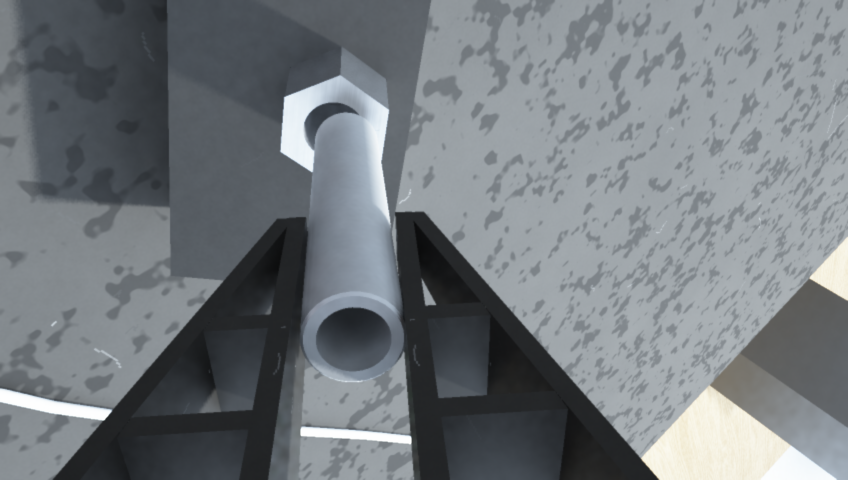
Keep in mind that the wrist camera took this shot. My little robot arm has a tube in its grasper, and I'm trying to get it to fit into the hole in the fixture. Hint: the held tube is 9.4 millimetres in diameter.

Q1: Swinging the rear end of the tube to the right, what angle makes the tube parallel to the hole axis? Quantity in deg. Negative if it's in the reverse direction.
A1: -0.9

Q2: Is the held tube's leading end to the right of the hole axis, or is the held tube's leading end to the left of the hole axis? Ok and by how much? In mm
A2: 1.9 mm right

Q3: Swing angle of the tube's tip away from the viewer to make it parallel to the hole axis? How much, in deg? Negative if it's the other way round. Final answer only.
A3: -7.5

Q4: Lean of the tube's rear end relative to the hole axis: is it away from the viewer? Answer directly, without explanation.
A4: no

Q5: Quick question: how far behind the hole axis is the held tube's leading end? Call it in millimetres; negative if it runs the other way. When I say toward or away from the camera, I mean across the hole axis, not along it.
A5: -0.6

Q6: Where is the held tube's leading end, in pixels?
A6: x=346, y=143

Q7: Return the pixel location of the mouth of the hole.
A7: x=334, y=131

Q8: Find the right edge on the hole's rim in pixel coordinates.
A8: x=364, y=132

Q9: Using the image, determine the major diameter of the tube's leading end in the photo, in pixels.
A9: 63

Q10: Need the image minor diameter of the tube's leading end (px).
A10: 59

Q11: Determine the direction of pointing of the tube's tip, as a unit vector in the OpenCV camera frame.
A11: [-0.10, -0.44, 0.89]

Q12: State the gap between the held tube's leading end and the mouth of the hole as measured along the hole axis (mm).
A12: 5.2
